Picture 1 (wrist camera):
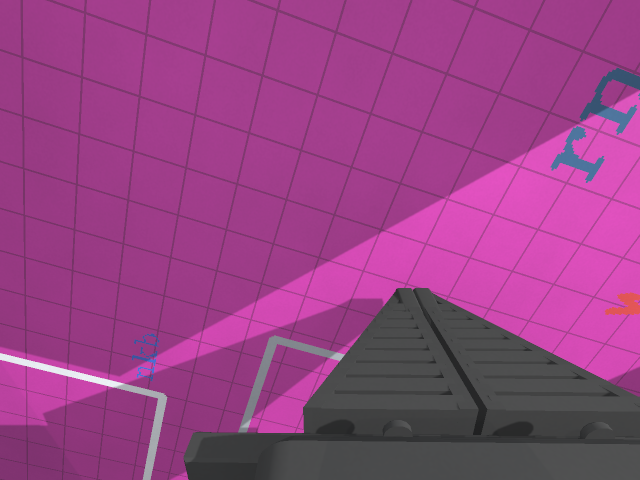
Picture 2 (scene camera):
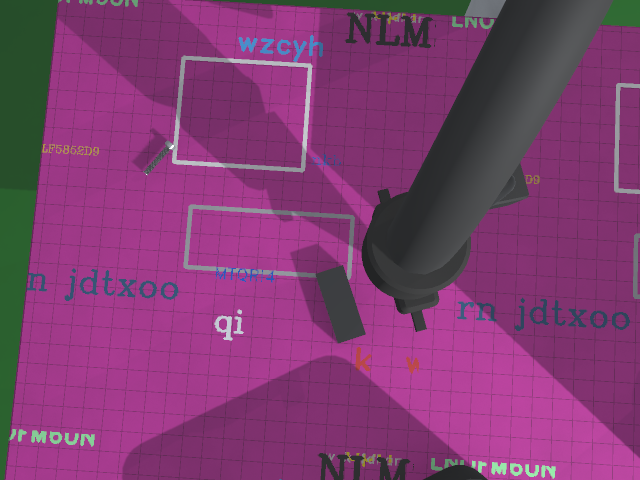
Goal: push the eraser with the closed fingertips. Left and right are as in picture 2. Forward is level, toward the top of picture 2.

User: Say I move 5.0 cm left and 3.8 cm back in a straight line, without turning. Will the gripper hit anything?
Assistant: Yes
